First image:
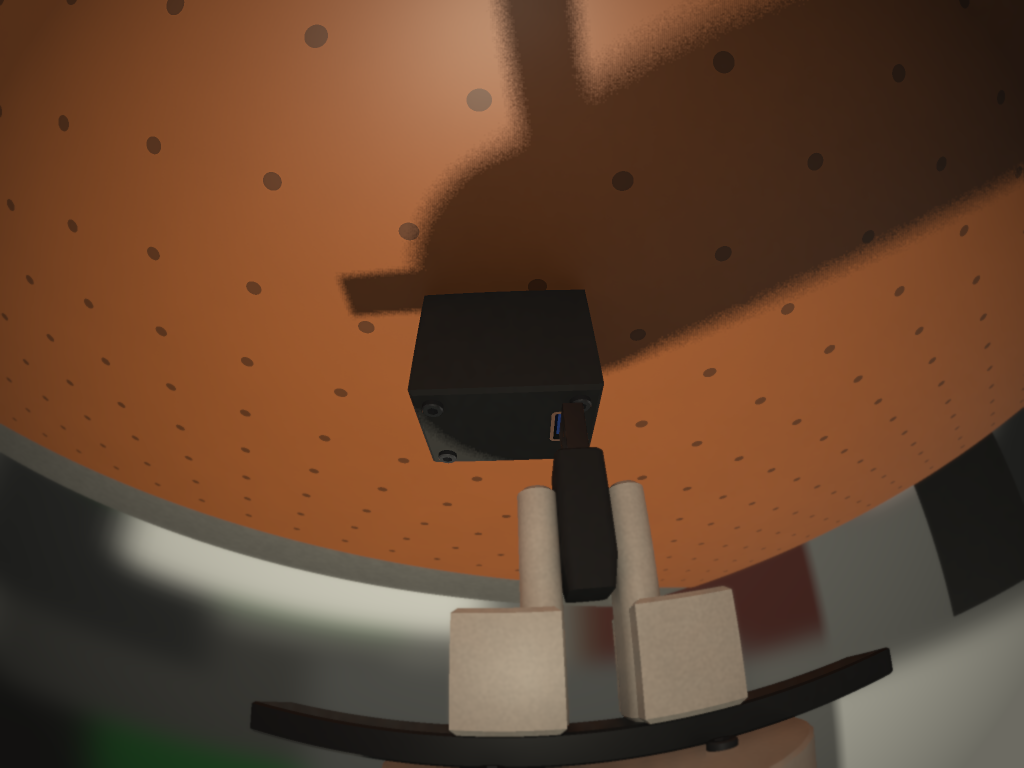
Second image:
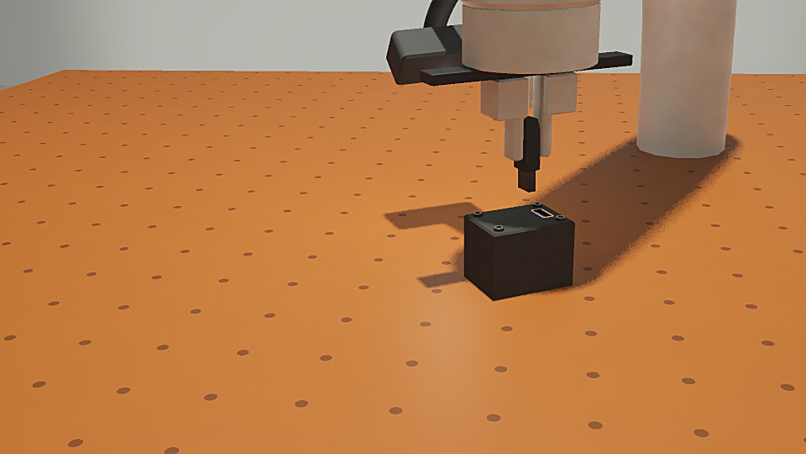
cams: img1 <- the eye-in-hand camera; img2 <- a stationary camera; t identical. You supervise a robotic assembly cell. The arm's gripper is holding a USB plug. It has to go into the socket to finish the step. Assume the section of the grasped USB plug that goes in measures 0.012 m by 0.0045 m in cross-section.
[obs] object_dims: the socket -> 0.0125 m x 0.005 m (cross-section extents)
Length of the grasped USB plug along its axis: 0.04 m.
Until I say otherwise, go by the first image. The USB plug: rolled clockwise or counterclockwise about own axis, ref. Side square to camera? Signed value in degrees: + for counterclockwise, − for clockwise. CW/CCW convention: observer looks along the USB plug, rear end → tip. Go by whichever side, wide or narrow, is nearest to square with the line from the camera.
-9
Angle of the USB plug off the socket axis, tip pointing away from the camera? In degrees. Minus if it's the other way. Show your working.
If it were straight, the USB plug would be seen about 57° from end-on
It's seen about 54° from end-on
Its rear end leans 57 - 54 = 3° closer to the camera, so its tip points farther from the camera
=> +3
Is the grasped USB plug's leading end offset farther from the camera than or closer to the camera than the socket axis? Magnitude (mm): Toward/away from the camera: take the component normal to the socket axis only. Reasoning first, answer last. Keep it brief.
The first image: tip at (570, 418), socket at (563, 426)
The second image: tip at (526, 189), socket at (542, 213)
Let g be the gap along the axis, d the offset away from the first image's camera, and s the offset to the right in the first image
s ≈ 1.9 mm
In the first image it looks -1.7 mm out along the axis: 0.84 g + 0.54 d - 0.01 s = -1.7
In the second image it looks 12.8 mm out along the axis: 0.95 g - 0.26 d + 0.2 s = 12.8
Solving: g = 8.6 mm, d = -16.4 mm
=> 16.4 mm closer
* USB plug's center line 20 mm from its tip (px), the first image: (579, 498)
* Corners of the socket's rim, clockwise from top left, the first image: (555, 413), (574, 413), (570, 438), (552, 439)
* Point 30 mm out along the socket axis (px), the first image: (573, 533)
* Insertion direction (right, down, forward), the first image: [-0.02, -0.78, 0.62]
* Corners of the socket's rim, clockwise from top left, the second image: (532, 210), (540, 209), (552, 215), (544, 217)
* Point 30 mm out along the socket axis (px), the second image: (543, 159)
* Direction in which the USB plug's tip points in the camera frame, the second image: [0.04, 0.95, 0.31]
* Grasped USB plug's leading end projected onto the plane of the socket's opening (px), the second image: (526, 204)
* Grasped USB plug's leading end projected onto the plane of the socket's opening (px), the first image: (566, 388)
